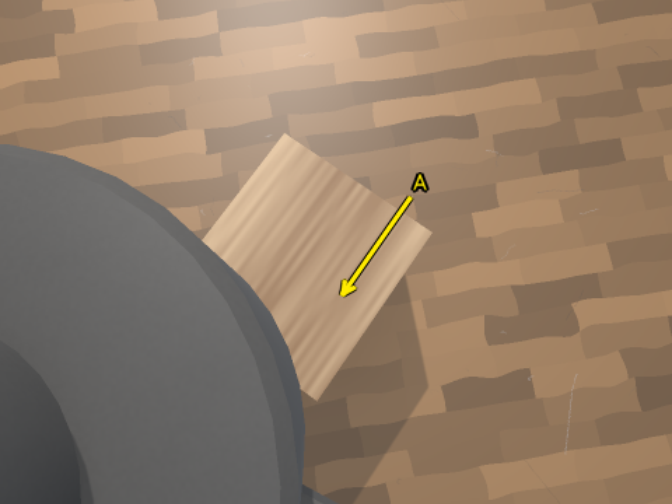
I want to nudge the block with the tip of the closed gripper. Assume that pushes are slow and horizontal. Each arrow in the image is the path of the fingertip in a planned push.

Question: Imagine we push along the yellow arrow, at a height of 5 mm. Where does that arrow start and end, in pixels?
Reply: From (409, 198) to (342, 293)

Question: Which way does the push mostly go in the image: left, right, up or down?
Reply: down

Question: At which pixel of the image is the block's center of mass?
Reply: (302, 272)

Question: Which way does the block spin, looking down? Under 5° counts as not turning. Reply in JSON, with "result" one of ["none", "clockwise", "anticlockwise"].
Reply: {"result": "clockwise"}
